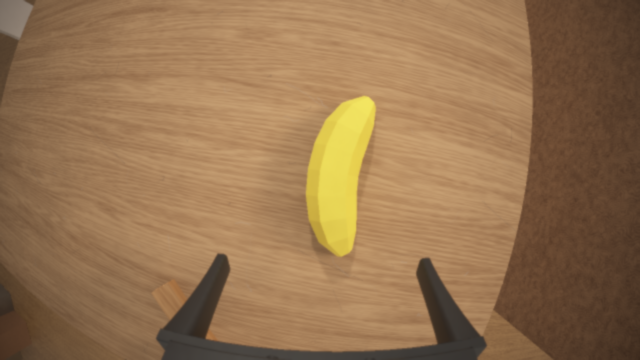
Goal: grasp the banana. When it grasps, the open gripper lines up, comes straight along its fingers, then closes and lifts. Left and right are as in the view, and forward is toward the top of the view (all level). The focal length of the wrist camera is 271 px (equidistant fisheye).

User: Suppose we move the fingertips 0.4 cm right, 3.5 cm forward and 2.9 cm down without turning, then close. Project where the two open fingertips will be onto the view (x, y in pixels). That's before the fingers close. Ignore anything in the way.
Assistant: (247, 196) and (411, 199)

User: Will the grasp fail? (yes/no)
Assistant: yes
